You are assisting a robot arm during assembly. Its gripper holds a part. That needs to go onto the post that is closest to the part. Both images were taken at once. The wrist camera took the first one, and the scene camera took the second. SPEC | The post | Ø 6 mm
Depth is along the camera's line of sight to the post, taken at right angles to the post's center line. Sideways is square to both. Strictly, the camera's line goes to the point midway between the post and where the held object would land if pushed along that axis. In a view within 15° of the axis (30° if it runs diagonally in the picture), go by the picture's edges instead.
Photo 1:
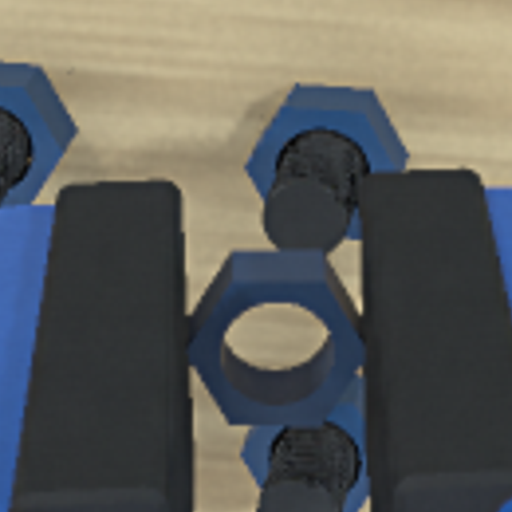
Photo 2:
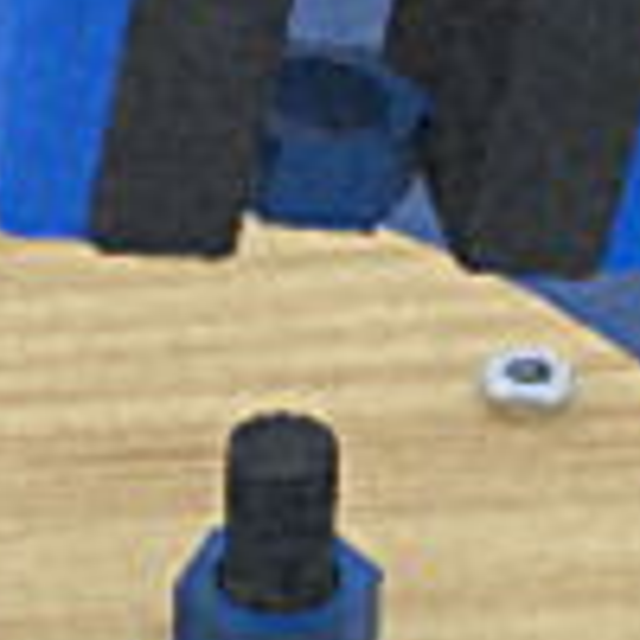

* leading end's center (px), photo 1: [275, 319]
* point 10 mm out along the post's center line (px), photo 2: [288, 281]
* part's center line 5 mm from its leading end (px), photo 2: [324, 94]
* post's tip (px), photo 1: [304, 221]
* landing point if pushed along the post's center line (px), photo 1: [313, 221]
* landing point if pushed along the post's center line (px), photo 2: [295, 440]
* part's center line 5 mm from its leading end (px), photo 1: [277, 353]
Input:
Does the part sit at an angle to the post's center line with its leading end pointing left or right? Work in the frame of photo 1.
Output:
left
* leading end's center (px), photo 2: [304, 181]
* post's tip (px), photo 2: [282, 441]
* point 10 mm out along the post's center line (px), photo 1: [280, 280]
